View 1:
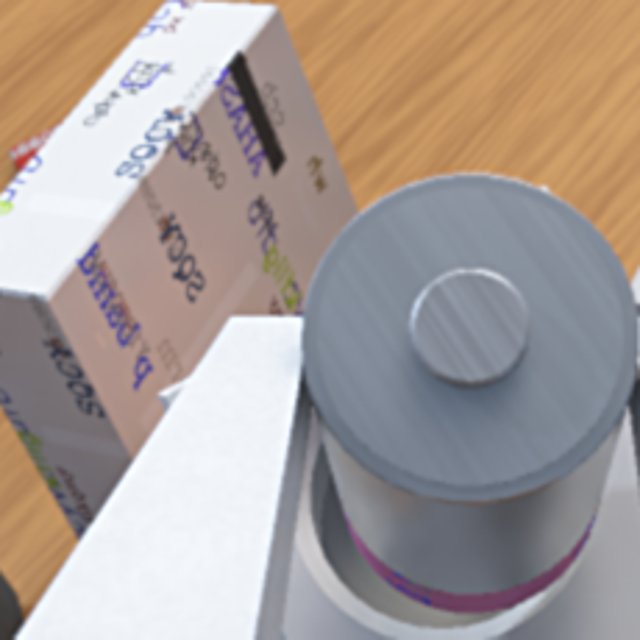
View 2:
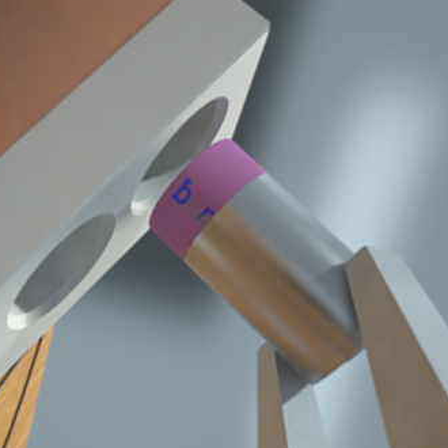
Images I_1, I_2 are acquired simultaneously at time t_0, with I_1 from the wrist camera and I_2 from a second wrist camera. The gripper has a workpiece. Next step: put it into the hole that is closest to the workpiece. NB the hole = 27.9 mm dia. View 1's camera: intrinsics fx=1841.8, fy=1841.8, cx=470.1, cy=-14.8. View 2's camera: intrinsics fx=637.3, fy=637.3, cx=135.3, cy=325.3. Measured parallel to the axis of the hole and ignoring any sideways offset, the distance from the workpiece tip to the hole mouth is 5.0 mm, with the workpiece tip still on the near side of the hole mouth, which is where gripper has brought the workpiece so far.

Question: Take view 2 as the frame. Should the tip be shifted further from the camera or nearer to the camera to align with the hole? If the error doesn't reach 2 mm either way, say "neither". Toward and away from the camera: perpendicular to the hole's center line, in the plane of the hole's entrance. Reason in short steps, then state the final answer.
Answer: View 2: tip at [189, 184], hole at [180, 158]
View 1: tip at [470, 479], hole at [443, 484]
Let g be the gap along the axis, d the offset away from view 2's camera, and s the offset downward in view 2
s ≈ 3.0 mm
In view 2 it looks 5.1 mm out along the axis: 0.97 g + 0.25 d = 5.1
In view 1 it looks 2.8 mm across the axis (right is positive): 0.68 d + 0.74 s = 2.8
Solving: g = 5.0 mm, d = 0.9 mm
=> neither

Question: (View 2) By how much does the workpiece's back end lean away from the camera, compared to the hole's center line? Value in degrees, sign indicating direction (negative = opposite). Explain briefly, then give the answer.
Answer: If it were straight, the workpiece would be seen about 77° from end-on
It's seen about 76° from end-on
Its back end leans 77 - 76 = 1° nearer to the camera, so its tip points further from the camera
=> -1

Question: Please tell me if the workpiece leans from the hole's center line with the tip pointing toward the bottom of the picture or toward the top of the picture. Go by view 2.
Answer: up
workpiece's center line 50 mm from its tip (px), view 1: [470, 330]
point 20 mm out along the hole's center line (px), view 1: [435, 424]
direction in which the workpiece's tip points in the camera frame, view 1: [0.00, 0.46, 0.89]
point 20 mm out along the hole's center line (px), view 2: [248, 216]
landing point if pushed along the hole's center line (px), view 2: [172, 169]
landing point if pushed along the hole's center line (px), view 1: [471, 493]
